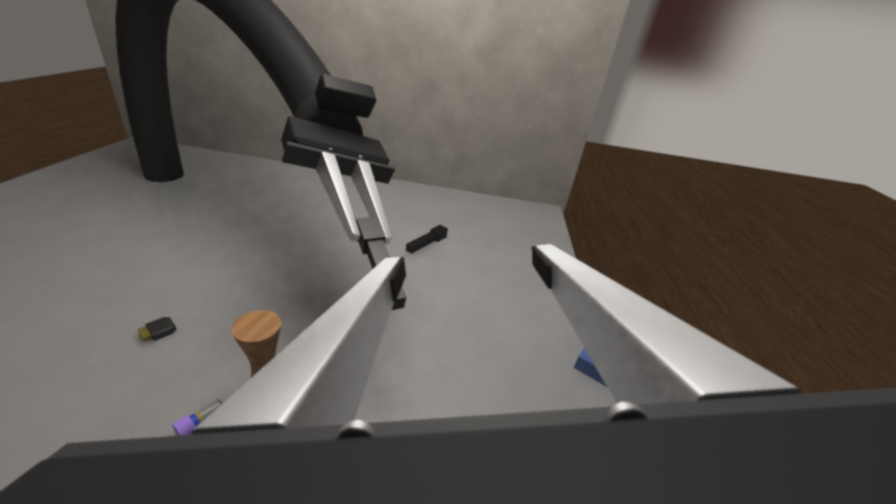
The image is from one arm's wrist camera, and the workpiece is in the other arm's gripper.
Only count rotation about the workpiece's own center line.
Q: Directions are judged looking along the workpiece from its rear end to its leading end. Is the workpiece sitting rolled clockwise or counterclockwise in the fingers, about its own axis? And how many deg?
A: Clockwise, 17.2°

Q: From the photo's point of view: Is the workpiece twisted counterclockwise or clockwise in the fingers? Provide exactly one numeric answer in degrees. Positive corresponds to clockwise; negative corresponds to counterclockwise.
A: -17.2

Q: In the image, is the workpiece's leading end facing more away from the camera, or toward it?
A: Toward
